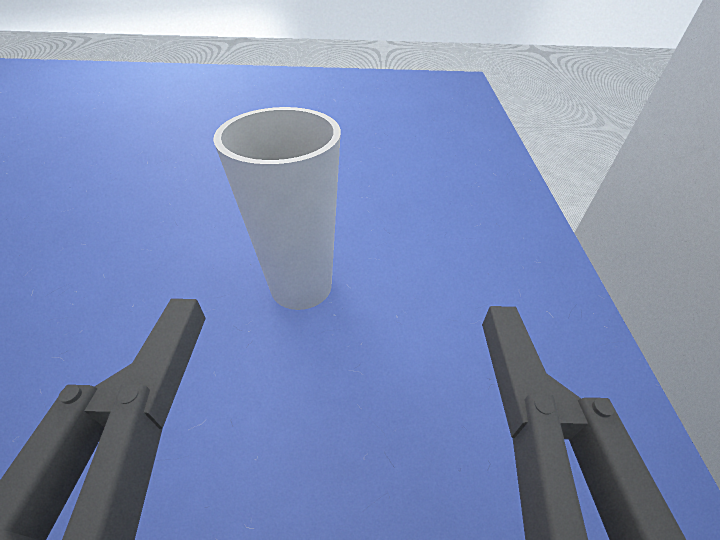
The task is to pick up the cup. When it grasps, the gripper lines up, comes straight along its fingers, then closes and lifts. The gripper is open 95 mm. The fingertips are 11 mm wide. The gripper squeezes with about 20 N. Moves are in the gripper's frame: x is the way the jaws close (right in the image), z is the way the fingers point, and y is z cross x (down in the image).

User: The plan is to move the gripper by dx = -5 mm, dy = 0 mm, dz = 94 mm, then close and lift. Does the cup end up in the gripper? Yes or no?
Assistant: No
